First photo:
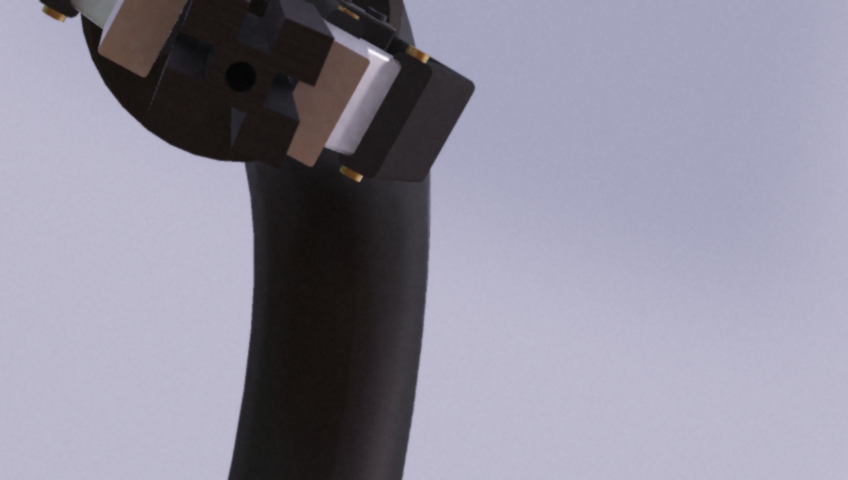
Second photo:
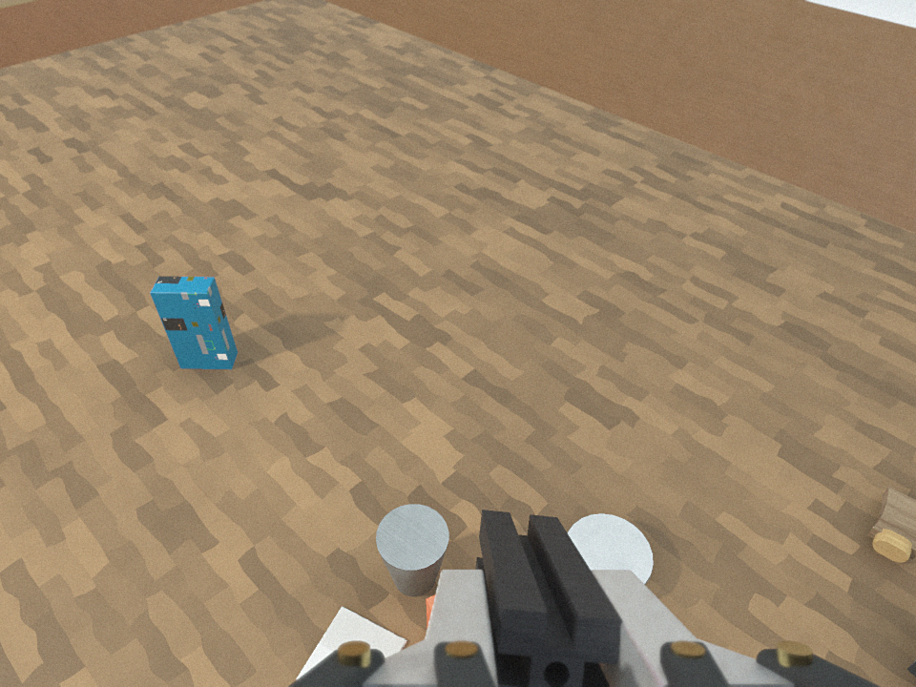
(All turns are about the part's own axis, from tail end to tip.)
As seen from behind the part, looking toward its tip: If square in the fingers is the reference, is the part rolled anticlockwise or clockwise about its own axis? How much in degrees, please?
Clockwise, 6.0°
